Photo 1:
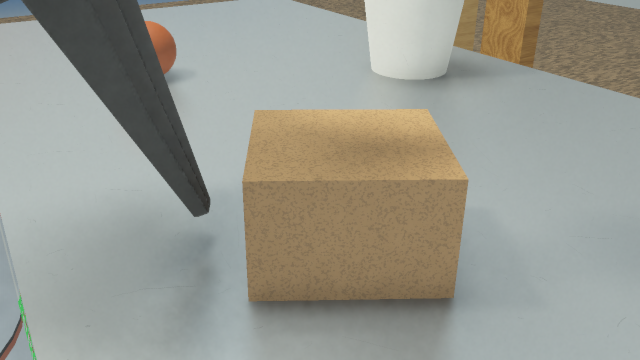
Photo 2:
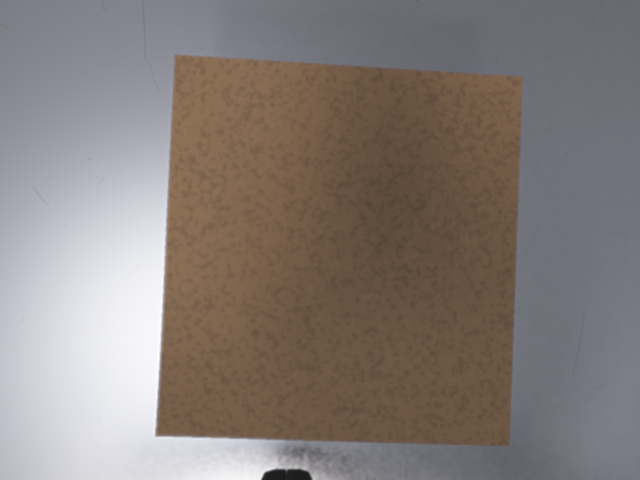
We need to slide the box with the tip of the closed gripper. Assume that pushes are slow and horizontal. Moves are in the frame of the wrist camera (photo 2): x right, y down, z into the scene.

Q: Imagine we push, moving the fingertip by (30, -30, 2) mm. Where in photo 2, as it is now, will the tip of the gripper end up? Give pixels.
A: (400, 358)

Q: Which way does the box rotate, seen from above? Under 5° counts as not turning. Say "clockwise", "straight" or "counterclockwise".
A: counterclockwise
